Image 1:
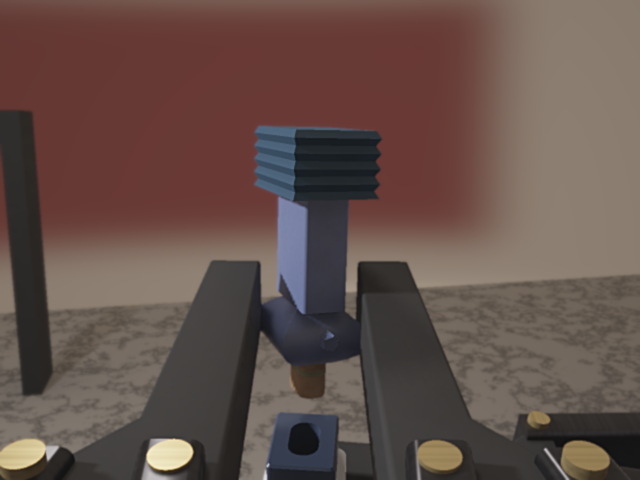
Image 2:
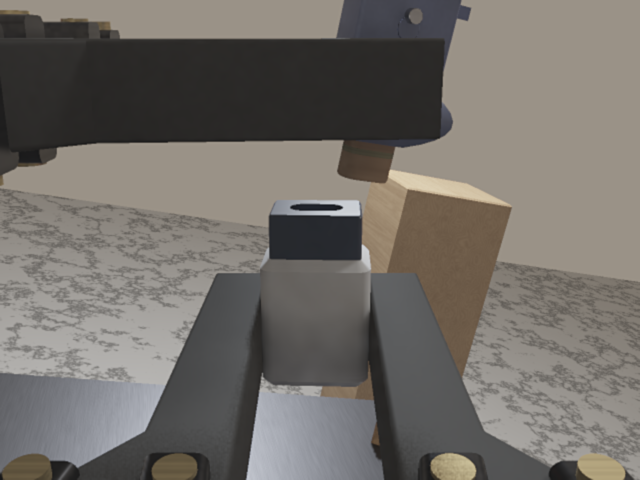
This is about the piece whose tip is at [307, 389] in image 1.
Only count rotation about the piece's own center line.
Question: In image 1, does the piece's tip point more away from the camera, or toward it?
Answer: Away
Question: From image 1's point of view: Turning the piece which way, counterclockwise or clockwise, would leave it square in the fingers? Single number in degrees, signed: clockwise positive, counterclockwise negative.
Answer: 19
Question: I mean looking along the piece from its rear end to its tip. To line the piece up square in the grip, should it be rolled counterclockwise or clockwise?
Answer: Clockwise
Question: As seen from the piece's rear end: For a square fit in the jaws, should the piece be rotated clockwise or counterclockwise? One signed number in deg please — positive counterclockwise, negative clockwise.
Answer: -19
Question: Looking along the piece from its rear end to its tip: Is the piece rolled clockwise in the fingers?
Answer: No
